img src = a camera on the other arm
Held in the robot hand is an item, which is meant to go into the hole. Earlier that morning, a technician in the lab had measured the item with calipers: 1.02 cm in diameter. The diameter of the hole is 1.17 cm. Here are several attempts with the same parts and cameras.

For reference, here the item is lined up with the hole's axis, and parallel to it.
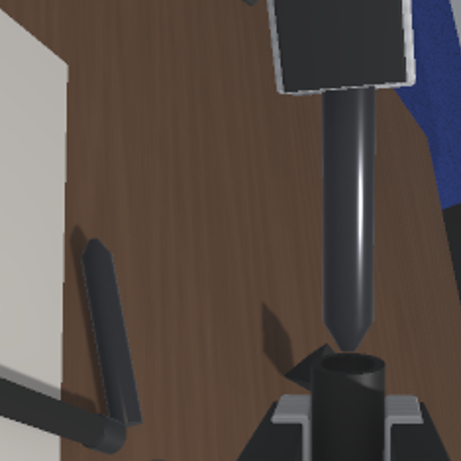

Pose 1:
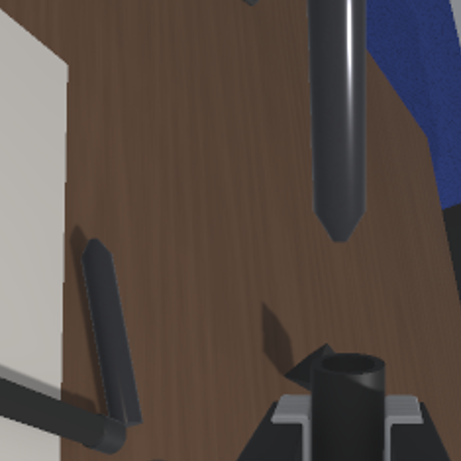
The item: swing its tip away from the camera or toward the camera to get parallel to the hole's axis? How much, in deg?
10° toward

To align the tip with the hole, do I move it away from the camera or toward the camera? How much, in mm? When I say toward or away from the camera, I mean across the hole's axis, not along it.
0 mm

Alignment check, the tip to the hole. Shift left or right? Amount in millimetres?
2 mm right

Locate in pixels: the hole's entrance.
x=348, y=363

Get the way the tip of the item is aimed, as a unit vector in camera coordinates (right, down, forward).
[0.00, 0.89, 0.45]

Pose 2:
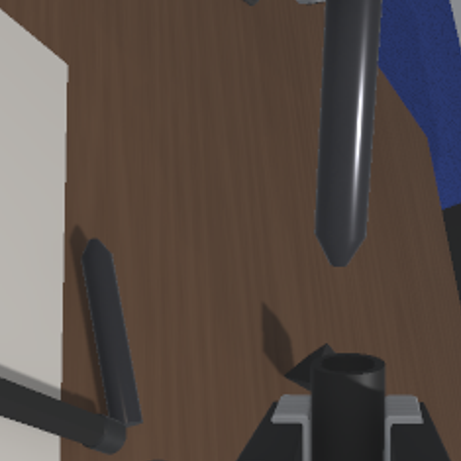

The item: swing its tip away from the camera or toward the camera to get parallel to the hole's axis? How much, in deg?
1° toward

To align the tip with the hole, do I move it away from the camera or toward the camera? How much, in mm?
1 mm away

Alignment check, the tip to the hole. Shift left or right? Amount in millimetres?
2 mm right

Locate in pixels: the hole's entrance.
x=348, y=363

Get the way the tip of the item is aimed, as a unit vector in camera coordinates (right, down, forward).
[-0.07, 0.95, 0.29]

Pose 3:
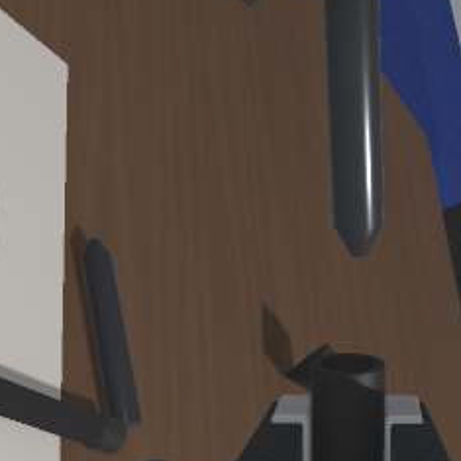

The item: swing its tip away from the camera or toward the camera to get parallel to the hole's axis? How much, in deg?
0°

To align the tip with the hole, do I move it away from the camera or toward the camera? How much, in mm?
1 mm away

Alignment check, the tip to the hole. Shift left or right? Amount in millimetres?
2 mm left

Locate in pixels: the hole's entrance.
x=348, y=363

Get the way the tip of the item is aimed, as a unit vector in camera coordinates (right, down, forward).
[0.03, 0.96, 0.28]

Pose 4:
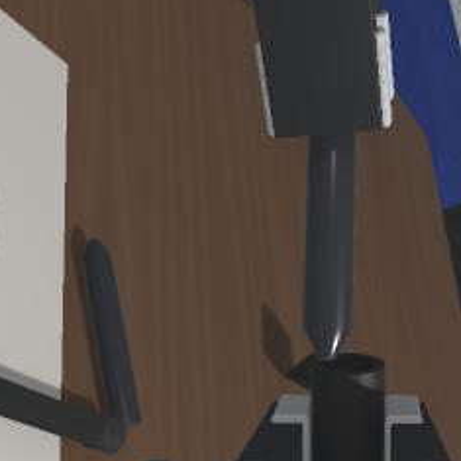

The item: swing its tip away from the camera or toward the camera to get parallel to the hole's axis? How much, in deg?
23° away

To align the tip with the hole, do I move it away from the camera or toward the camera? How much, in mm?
3 mm away

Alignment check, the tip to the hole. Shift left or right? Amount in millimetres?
4 mm right

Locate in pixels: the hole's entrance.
x=348, y=363

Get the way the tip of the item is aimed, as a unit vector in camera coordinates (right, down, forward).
[-0.02, 0.99, -0.12]

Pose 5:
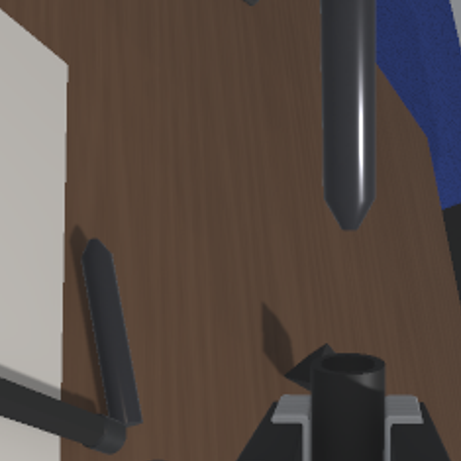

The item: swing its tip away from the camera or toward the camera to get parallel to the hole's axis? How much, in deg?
0°

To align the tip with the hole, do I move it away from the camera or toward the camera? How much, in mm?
0 mm

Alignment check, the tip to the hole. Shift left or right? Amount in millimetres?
0 mm

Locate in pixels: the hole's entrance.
x=348, y=363

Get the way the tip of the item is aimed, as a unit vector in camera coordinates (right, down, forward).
[0.00, 0.96, 0.28]

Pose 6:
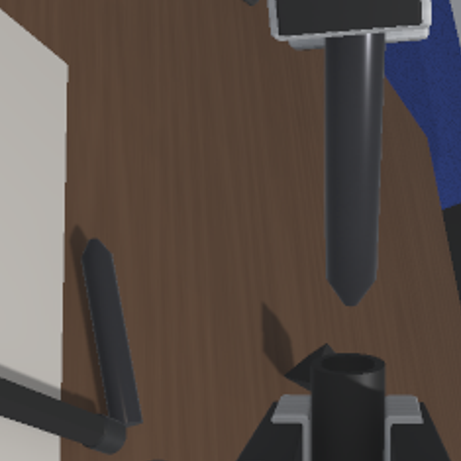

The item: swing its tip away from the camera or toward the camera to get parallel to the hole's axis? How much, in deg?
18° toward

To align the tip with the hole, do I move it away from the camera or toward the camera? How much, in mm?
0 mm

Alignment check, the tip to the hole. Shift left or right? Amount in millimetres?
0 mm

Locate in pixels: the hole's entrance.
x=348, y=363

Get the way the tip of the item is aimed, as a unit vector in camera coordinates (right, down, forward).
[-0.03, 0.83, 0.56]

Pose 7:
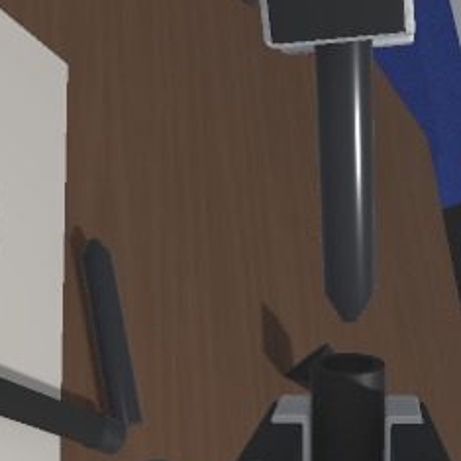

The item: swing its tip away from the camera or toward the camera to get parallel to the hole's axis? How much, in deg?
5° toward

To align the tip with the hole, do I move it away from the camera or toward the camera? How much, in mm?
4 mm away

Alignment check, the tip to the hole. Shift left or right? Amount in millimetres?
0 mm

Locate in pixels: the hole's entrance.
x=348, y=363

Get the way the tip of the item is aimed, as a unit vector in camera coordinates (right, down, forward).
[0.01, 0.93, 0.36]
